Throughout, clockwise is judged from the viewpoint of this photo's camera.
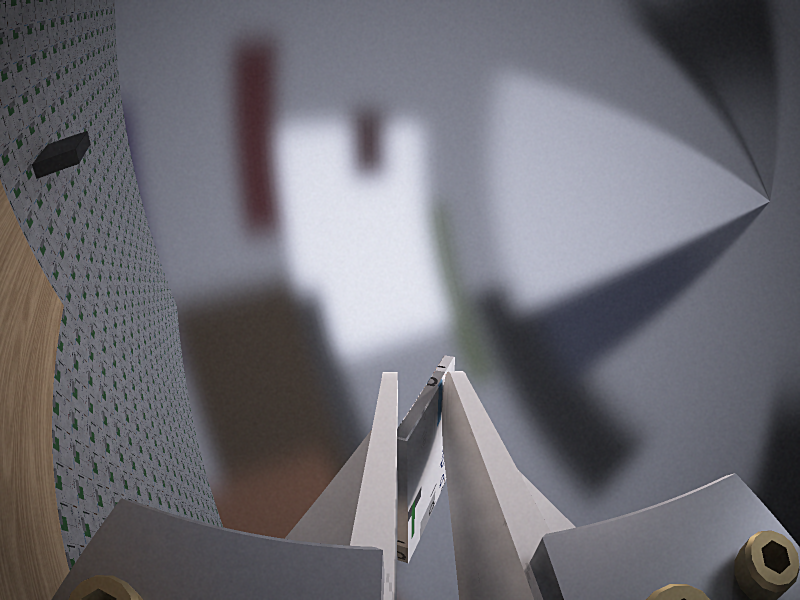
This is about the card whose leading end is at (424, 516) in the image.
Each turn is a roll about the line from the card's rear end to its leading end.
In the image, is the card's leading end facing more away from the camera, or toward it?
away

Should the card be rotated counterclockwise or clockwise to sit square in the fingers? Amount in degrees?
22° counterclockwise

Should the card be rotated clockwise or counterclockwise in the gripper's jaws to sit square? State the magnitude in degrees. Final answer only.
22° counterclockwise
